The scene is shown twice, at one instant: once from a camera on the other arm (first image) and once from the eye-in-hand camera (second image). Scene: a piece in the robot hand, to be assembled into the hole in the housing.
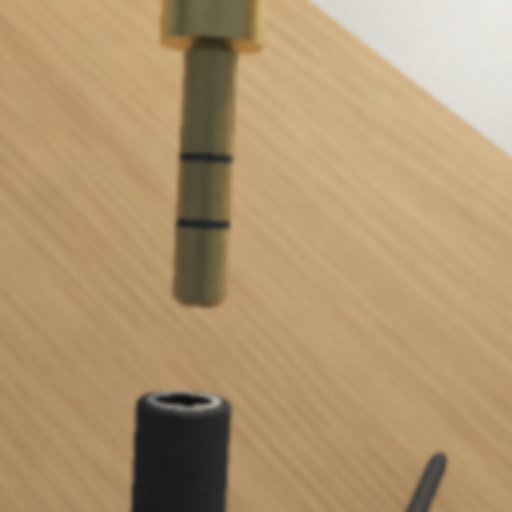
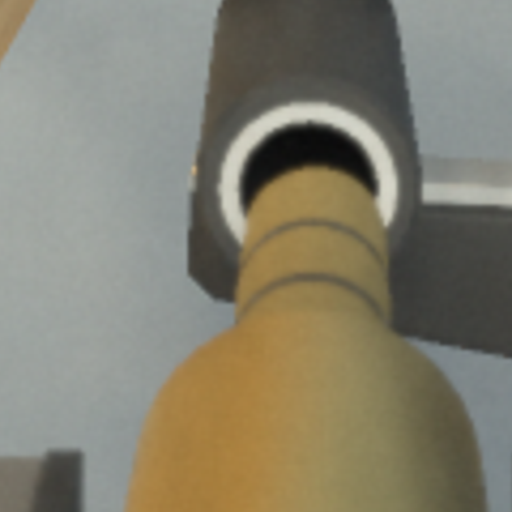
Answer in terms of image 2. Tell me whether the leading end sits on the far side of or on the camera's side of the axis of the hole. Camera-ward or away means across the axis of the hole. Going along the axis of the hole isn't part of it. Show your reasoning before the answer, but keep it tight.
Image 2: leading end at [315, 231], hole at [308, 189]
Image 1: leading end at [198, 305], hole at [183, 400]
Let g be the gap along the axis, d the offset away from image 2's camera, and s the offset to the right in image 2
s ≈ 0.3 mm
In image 2 it looks 1.9 mm out along the axis: 0.27 g + 0.96 d = 1.9
In image 1 it looks 10.9 mm out along the axis: 0.97 g - 0.01 d - 0.23 s = 10.9
Solving: g = 11.3 mm, d = -1.2 mm
Final answer: Camera's side

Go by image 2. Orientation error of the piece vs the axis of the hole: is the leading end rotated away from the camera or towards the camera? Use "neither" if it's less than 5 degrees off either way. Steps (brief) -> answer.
If it were straight, the piece would be seen about 16° from end-on
It's seen about 16° from end-on
Its tail end leans 16 - 16 = 0°
Final answer: neither

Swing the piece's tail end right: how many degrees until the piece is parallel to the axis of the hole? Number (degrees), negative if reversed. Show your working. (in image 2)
Leading end at [315, 231]
30 mm back along its center line: [308, 478]
If it were straight, that would be at [320, 478]
The difference has a component of 12.4 px left
At about 28.98 px/mm, that's 12.4 / 28.98 = 0.4 mm
Its tail end leans asin(0.4 / 30) = 1° that way, so its leading end points right
Final answer: 1
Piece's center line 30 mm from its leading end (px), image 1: [211, 46]
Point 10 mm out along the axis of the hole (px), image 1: [188, 315]
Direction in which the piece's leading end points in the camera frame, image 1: [-0.05, 1.00, 0.03]
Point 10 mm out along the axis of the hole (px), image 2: [309, 248]
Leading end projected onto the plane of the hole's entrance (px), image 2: [313, 165]
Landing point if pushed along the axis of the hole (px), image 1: [194, 401]
